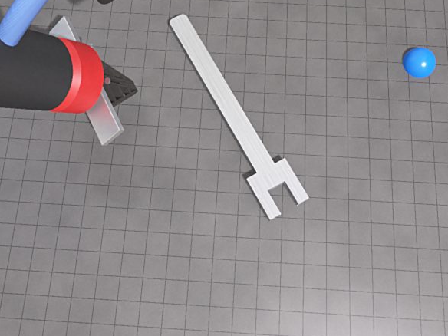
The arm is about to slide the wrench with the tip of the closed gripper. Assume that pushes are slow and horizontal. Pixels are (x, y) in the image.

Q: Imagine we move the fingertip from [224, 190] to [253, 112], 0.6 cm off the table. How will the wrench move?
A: It slides, and turns counterclockwise by about 10° (seen from above).
